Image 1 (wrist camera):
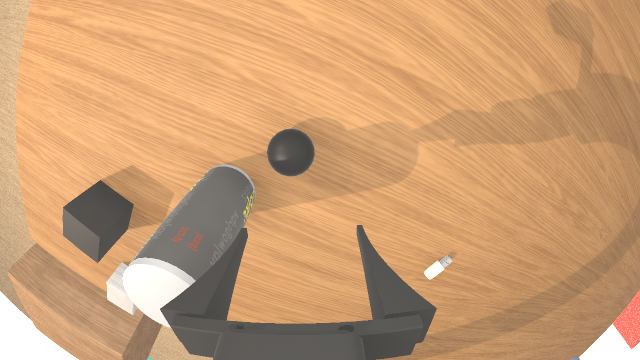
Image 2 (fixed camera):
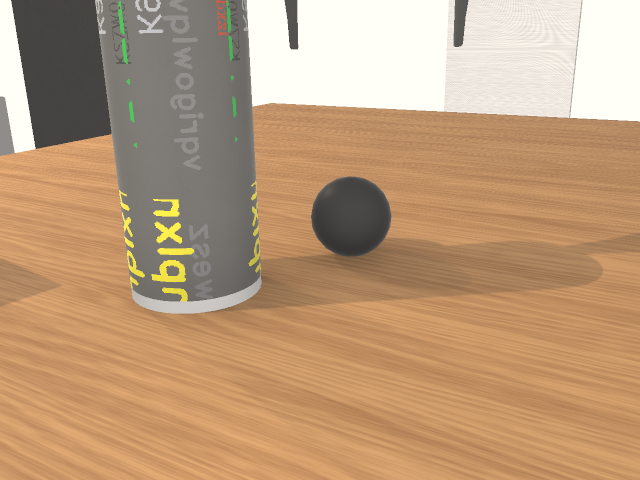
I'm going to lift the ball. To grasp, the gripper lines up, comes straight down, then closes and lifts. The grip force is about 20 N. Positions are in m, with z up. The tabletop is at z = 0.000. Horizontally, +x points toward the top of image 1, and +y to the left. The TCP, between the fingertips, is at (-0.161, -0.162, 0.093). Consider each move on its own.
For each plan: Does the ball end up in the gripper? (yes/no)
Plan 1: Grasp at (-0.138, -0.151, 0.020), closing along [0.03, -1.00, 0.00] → yes
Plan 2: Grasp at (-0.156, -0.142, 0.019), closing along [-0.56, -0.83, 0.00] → no
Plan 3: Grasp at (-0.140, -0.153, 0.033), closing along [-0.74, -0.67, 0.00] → no
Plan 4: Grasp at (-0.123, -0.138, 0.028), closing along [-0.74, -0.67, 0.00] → no
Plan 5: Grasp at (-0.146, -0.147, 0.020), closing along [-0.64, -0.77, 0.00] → yes
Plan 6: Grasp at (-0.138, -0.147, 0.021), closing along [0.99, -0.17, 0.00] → yes
